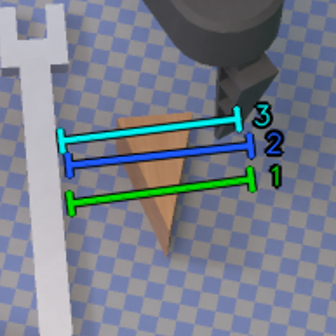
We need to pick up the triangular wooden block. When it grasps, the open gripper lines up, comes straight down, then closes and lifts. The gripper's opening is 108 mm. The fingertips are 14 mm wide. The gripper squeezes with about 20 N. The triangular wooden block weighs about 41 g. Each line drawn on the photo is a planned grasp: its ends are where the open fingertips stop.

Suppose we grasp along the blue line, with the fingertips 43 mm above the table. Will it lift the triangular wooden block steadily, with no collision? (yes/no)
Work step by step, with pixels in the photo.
Open fingertips: (68, 165) and (250, 145)
Way in: clear.
Between the pads: nothing. They close 4 mm short of it.
Answer: no
